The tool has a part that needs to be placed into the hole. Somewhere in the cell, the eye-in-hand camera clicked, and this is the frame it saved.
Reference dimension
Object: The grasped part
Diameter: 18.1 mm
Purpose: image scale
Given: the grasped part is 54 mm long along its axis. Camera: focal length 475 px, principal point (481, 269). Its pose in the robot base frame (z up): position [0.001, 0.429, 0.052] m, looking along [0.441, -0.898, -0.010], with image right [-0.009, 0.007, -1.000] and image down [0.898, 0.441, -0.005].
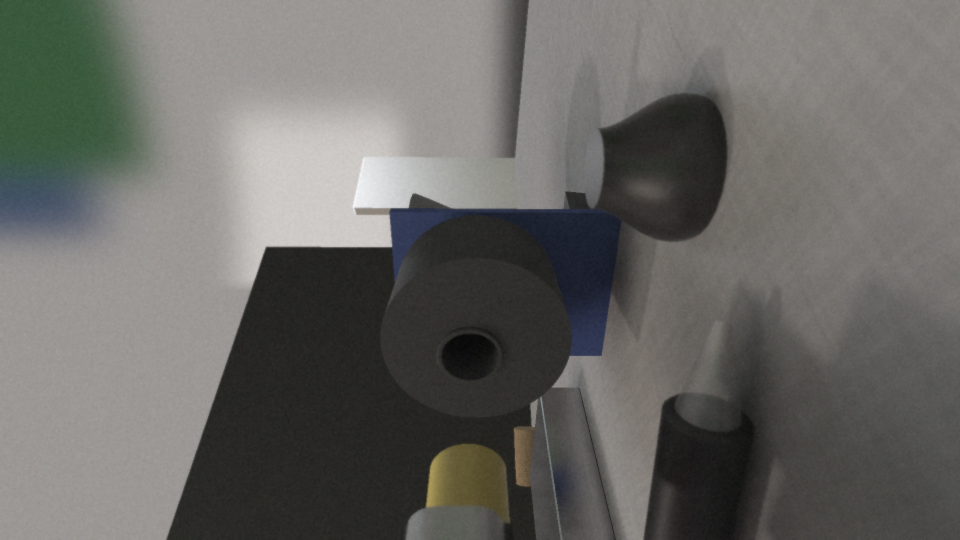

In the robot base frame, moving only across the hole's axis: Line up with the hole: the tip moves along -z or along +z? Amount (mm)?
+z, 0.2 mm

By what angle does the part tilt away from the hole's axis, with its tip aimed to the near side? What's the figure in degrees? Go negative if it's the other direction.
-0.1

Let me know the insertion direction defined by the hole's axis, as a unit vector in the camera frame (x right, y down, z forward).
[-0.01, -0.44, 0.90]

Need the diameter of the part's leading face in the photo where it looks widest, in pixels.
64 px

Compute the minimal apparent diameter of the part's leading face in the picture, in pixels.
46 px

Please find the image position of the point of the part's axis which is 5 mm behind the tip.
(467, 485)

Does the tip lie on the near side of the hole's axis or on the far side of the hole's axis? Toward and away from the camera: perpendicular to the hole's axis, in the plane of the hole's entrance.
far side

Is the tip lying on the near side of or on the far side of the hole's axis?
far side

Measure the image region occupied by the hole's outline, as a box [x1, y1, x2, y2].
[441, 333, 498, 380]

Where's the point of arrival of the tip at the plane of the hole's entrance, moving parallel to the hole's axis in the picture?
(470, 360)

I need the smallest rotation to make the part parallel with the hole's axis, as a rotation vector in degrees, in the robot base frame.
[0, 0, 0]

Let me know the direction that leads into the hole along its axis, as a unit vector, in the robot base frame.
[0.00, -1.00, 0.00]

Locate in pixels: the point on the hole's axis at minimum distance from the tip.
(467, 463)

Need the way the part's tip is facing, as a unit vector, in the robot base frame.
[0.00, -1.00, 0.00]

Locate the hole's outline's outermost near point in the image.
(470, 333)

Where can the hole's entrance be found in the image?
(469, 357)

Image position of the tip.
(468, 467)

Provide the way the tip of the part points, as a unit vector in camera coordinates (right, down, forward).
[-0.01, -0.44, 0.90]
